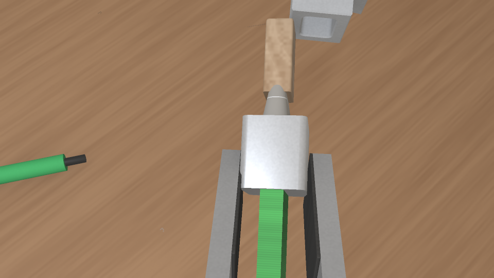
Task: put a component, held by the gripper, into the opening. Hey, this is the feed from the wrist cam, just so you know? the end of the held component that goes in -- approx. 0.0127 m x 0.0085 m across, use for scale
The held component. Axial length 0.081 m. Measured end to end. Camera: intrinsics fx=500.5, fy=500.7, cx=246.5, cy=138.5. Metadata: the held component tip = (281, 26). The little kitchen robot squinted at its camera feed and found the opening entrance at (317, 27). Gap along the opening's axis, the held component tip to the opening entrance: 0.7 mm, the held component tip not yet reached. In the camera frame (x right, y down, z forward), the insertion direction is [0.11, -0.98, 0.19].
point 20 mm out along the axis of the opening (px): (312, 87)
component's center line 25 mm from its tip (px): (278, 102)
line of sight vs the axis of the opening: 66°
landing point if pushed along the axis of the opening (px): (281, 24)

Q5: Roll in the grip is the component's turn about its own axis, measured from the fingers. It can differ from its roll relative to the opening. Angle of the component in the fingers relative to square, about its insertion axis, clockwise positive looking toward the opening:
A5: -7°

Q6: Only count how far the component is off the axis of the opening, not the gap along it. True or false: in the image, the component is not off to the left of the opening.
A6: False
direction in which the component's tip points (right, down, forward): [0.05, -0.98, 0.19]
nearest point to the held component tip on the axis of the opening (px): (317, 29)

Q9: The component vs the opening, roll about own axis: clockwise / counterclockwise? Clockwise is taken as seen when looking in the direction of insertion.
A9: counterclockwise
